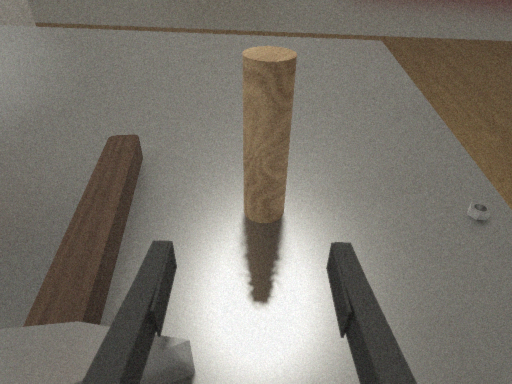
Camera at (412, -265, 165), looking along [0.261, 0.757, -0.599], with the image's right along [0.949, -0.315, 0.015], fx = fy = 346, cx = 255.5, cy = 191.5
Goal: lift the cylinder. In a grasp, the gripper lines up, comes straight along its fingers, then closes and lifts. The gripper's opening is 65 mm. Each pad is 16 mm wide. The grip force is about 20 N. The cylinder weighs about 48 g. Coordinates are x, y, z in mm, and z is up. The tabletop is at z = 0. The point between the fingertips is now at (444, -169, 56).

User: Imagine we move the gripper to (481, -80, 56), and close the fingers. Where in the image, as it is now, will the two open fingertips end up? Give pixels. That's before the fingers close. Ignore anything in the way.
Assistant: (213, 144) and (313, 145)

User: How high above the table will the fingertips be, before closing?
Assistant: 56 mm

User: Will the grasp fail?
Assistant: No.
